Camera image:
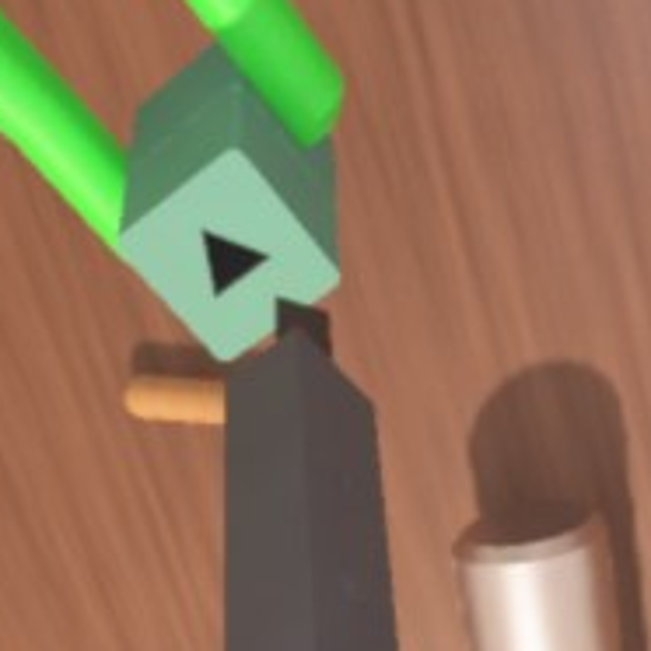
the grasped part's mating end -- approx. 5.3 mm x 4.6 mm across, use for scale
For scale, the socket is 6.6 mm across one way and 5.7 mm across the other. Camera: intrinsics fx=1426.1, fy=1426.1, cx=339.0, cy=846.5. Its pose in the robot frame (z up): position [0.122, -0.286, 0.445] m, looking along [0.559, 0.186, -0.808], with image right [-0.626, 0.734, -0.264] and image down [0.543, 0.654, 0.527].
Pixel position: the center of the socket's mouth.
[229, 261]

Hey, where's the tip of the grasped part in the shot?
[296, 316]

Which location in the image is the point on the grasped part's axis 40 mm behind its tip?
[312, 633]

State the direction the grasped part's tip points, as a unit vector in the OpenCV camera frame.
[-0.05, -0.81, 0.58]

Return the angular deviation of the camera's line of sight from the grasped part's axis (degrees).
34°

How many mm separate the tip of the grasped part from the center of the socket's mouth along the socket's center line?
11.4 mm

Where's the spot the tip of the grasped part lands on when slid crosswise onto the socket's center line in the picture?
[225, 327]

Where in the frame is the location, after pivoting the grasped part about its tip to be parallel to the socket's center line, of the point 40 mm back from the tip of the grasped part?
[297, 615]

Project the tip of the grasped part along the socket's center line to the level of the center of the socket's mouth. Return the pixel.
[296, 250]

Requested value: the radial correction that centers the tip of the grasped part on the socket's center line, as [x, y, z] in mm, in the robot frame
[4.9, -4.1, 1.5]

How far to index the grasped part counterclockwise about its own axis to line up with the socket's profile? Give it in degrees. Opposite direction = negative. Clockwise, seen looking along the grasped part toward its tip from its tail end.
-3

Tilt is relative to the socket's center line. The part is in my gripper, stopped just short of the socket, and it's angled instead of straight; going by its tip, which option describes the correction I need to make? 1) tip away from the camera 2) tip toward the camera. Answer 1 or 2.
1

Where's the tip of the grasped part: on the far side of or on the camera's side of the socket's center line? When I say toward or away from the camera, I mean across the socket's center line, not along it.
camera's side

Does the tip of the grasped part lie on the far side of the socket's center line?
no

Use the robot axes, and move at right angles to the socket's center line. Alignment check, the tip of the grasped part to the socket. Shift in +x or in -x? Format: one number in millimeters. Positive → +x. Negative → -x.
4.9

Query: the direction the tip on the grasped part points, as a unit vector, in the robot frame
[-0.08, -0.46, -0.89]

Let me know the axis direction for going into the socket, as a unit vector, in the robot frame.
[-0.07, -0.41, -0.91]
